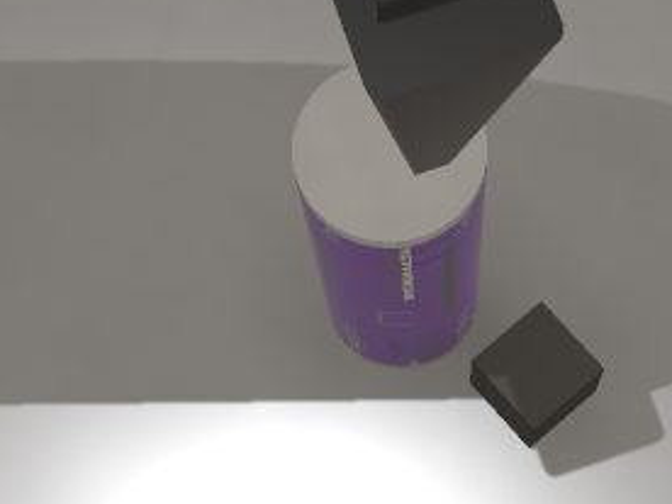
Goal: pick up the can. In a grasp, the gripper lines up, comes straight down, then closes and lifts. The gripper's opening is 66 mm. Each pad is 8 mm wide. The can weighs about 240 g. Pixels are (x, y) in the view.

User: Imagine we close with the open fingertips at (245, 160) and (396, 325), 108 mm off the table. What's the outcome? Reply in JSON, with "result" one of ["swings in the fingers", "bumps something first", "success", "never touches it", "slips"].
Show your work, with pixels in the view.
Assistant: Way in: clear.
The fingers overlap it by 26 mm from their tips.
They meet a corner or a slope.
That's too steep for friction to hold.
Answer: {"result": "slips"}
